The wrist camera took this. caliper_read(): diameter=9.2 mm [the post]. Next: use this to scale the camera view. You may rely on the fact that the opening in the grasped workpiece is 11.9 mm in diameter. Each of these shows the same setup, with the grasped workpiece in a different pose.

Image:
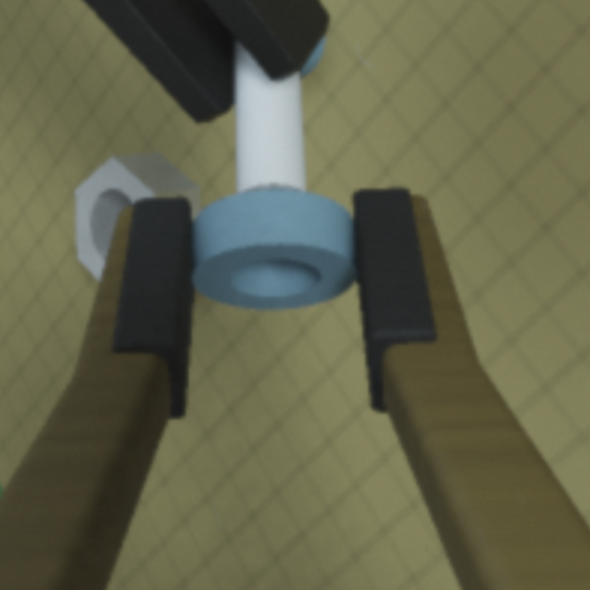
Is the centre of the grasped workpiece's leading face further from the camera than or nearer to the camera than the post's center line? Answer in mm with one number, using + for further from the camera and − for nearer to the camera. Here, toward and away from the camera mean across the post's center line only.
0.0

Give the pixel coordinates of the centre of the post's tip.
x=271, y=199

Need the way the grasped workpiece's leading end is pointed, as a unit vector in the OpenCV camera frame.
[-0.01, -0.80, 0.60]

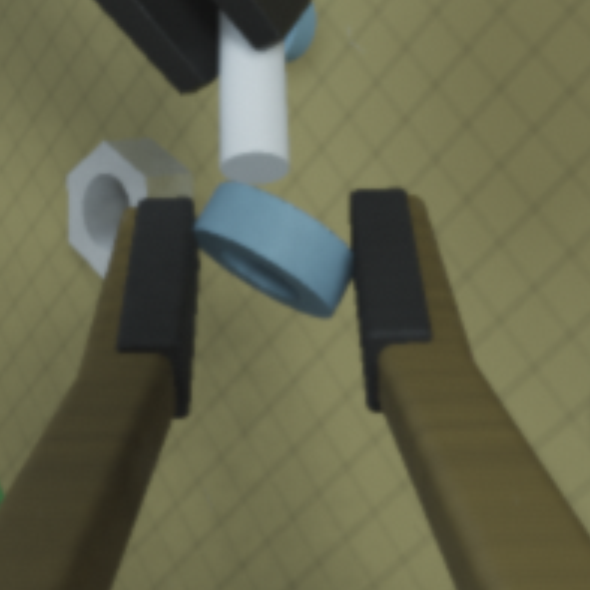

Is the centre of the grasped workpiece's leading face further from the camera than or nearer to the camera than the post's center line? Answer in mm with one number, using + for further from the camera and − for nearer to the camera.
2.0

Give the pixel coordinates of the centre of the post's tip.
x=255, y=168

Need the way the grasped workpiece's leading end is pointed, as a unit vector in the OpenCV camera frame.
[0.50, -0.78, 0.37]

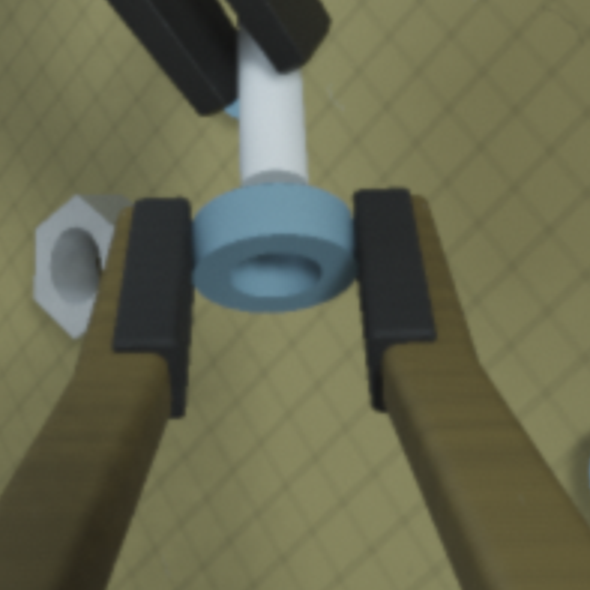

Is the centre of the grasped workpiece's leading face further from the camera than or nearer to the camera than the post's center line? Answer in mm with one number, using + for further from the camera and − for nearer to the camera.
-2.0

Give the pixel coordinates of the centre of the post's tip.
x=274, y=187

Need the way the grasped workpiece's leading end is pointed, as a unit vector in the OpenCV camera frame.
[-0.04, -0.75, 0.66]

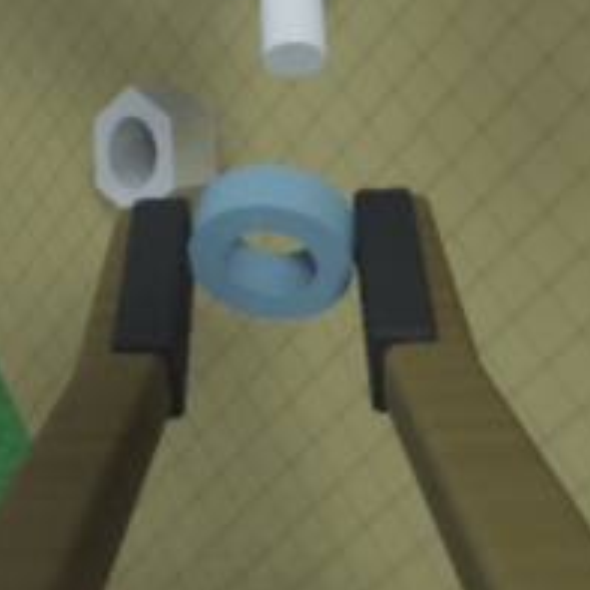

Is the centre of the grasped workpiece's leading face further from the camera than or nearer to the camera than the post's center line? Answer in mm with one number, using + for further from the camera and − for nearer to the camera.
0.2

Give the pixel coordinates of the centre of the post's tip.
x=294, y=59

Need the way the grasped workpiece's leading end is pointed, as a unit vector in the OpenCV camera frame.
[0.15, -0.58, 0.80]

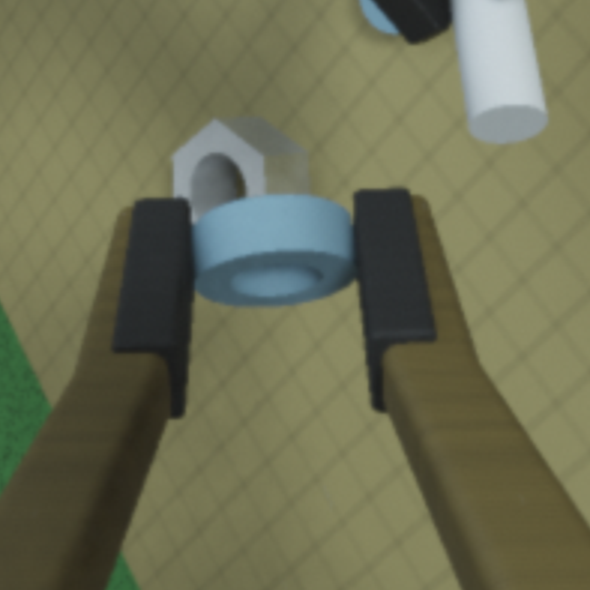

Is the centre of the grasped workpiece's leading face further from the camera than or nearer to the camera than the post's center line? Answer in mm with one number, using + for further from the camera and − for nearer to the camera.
16.4

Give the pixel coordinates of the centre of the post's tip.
x=508, y=124

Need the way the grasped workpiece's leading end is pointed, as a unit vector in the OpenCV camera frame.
[-0.07, -0.84, 0.55]

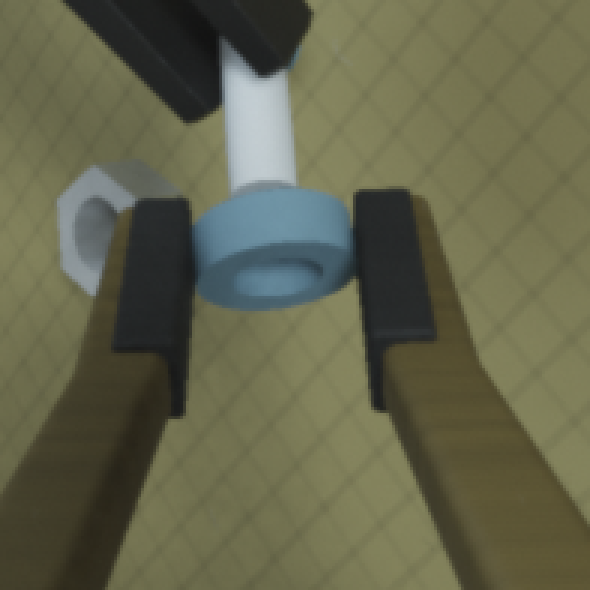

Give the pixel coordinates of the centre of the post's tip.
x=264, y=195

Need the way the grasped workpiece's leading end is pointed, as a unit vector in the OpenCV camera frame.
[-0.12, -0.79, 0.60]

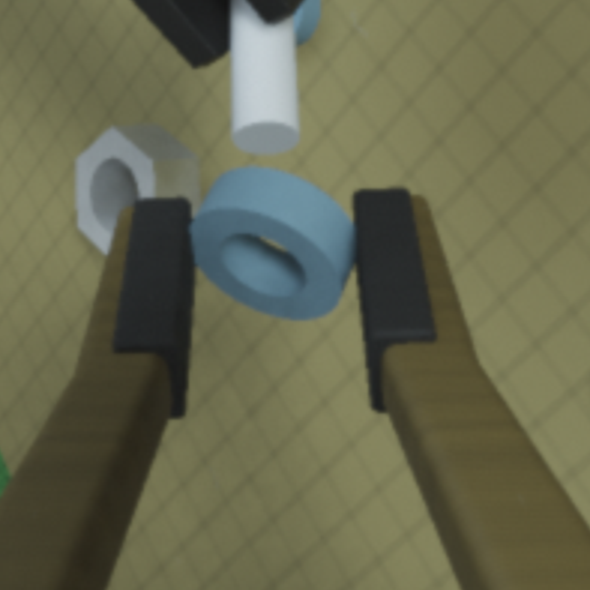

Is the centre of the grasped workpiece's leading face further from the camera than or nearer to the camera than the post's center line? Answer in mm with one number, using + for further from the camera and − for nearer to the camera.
0.2

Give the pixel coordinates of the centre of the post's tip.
x=266, y=138

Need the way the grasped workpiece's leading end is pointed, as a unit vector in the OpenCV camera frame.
[0.39, -0.61, 0.68]

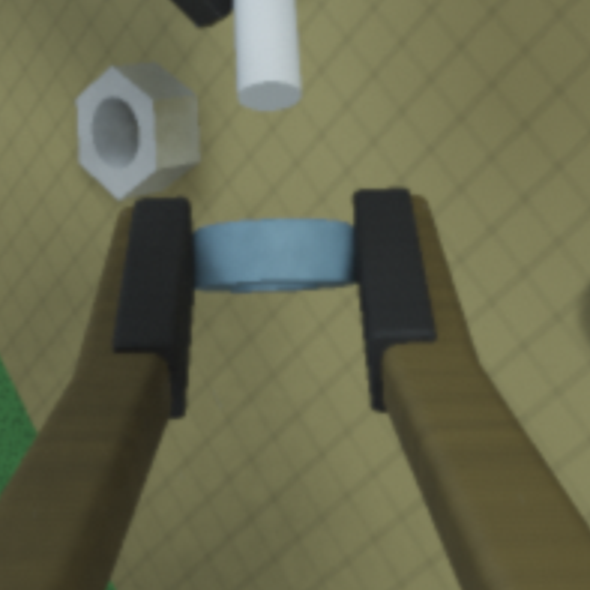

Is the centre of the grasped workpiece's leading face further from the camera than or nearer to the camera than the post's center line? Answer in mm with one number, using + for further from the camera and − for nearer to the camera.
-4.7

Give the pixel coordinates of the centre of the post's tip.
x=269, y=96

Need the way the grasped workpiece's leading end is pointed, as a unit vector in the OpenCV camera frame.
[-0.03, -0.95, 0.31]
